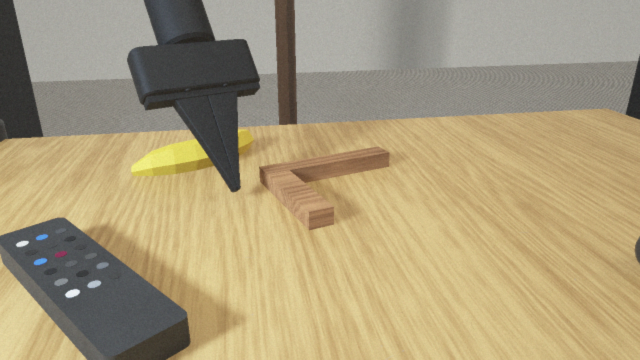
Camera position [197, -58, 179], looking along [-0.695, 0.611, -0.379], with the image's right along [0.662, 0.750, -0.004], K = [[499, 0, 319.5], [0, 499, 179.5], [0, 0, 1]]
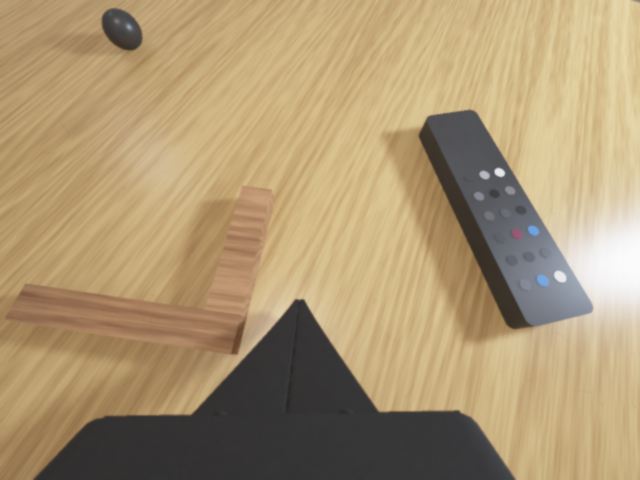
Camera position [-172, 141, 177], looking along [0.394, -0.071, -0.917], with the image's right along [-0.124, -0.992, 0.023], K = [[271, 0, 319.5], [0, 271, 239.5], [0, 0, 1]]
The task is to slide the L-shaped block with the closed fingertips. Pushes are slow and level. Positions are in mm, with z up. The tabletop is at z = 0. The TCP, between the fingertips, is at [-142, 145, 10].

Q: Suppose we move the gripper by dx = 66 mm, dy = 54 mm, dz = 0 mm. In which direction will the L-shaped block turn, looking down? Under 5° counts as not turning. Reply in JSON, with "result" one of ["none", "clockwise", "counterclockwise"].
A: {"result": "counterclockwise"}

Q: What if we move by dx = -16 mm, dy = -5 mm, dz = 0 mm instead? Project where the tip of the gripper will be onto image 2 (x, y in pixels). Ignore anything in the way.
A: [310, 332]

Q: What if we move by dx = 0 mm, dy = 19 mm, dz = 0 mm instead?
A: [269, 309]

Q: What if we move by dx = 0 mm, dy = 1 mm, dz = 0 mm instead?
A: [297, 306]

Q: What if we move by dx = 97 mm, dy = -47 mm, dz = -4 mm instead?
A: [348, 173]

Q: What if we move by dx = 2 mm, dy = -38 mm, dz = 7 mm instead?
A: [361, 292]
